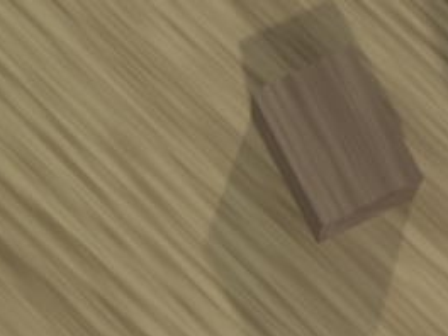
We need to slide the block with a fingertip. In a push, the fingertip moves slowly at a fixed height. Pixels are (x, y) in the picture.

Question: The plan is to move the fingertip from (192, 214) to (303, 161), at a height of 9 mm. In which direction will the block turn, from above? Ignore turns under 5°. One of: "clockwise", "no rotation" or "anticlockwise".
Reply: no rotation
